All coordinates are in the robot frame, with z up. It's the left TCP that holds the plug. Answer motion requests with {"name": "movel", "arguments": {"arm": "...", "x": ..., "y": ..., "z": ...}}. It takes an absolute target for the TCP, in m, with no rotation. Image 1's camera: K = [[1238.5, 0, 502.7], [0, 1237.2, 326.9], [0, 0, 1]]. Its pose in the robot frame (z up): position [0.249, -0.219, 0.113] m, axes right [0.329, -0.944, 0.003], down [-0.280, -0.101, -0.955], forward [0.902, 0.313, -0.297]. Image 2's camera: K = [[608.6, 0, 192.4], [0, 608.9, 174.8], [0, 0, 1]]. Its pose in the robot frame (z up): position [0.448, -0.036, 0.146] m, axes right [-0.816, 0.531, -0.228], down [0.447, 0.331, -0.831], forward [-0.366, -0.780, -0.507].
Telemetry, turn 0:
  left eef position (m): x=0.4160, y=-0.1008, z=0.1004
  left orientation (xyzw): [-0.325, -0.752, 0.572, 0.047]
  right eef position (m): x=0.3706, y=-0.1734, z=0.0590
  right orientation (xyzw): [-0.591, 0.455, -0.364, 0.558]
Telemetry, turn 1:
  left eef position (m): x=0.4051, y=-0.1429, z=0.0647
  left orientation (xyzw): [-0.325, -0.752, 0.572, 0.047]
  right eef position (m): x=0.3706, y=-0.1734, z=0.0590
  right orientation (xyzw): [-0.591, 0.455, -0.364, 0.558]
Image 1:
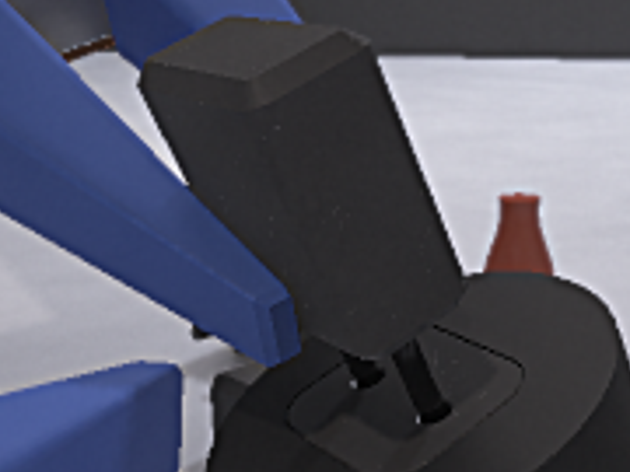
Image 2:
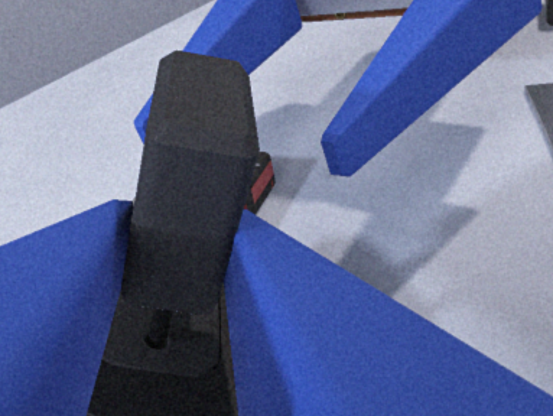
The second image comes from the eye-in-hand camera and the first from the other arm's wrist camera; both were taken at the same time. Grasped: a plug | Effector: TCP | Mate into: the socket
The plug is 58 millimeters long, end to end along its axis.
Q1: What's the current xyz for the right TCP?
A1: x=0.3706, y=-0.1734, z=0.0590
